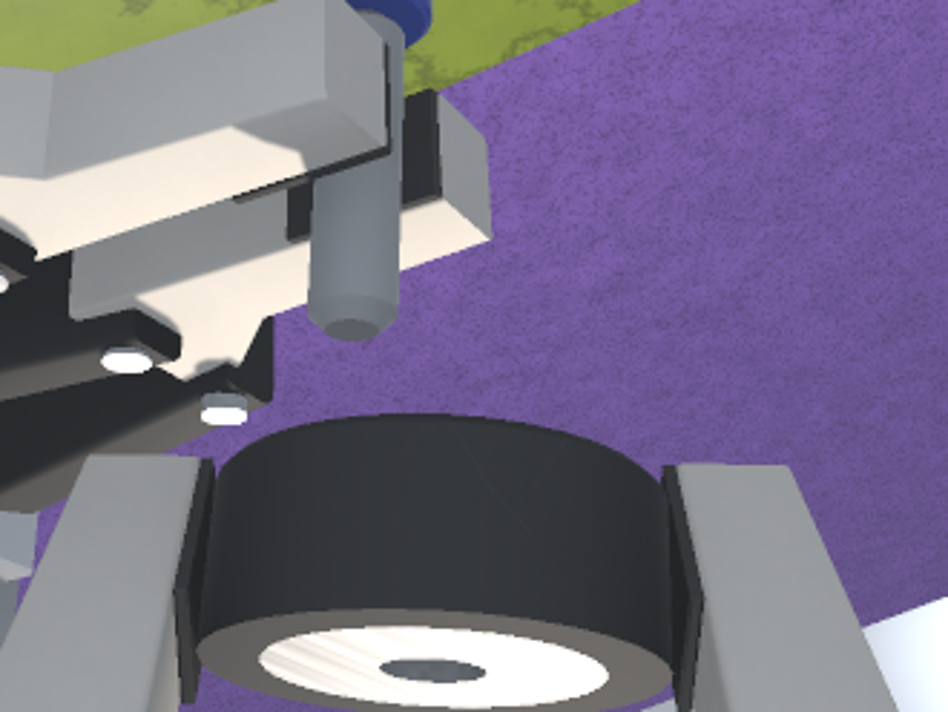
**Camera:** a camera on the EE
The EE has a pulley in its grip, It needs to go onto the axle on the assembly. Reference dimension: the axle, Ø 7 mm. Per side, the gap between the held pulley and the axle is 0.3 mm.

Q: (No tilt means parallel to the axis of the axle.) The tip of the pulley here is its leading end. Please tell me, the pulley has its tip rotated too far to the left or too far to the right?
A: Too far to the right.
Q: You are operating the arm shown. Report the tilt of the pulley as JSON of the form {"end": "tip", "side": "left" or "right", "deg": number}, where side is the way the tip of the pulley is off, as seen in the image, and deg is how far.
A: {"end": "tip", "side": "right", "deg": 2}
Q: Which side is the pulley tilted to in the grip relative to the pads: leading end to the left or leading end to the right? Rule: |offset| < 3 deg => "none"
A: none
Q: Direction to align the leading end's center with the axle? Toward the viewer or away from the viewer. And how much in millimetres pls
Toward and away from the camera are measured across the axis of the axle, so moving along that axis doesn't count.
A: toward, 3.8 mm
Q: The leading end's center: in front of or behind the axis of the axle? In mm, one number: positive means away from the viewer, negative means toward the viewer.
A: 3.8
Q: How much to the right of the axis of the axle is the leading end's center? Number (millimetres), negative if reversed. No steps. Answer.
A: 6.9
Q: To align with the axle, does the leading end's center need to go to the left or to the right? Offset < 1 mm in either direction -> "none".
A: left
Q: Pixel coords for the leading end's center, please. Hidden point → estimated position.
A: (441,490)
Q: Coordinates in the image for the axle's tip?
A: (351,330)
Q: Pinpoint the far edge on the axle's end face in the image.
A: (352,341)
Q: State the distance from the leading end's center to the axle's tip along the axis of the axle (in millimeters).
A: 11.0 mm
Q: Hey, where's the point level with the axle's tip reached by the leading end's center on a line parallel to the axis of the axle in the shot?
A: (442,352)
